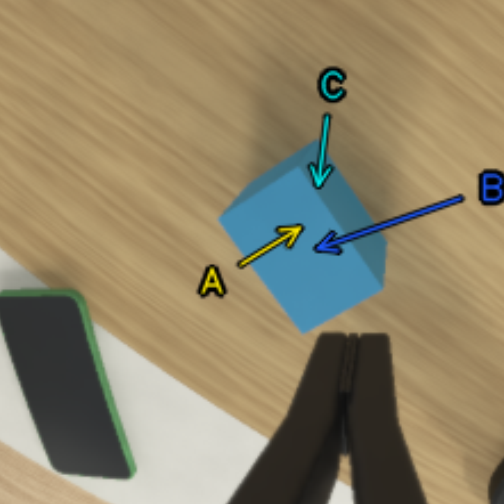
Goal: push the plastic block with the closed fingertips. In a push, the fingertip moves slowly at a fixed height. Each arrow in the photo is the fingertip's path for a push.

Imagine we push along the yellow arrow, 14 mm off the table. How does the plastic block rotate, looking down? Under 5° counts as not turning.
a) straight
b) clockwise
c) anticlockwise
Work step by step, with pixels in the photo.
The push goes from [240, 264] to [299, 228].
In the photo, it goes mostly right.
The center of mass is at [309, 231]. Projected to the push's height, it's at [314, 221].
The push's line passes through the center of mass.
Pushing right, through the center of mass, slides it with almost no turn.
Answer: a
